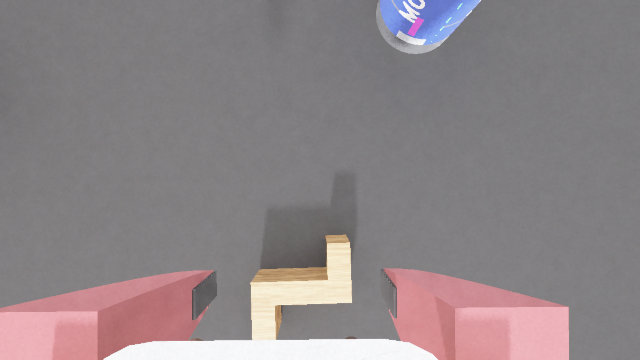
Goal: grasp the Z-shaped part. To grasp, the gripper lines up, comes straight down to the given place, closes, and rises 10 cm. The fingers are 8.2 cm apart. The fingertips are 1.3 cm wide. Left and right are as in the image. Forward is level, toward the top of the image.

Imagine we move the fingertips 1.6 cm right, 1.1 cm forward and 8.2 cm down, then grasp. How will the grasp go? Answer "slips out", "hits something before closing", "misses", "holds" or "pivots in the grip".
holds
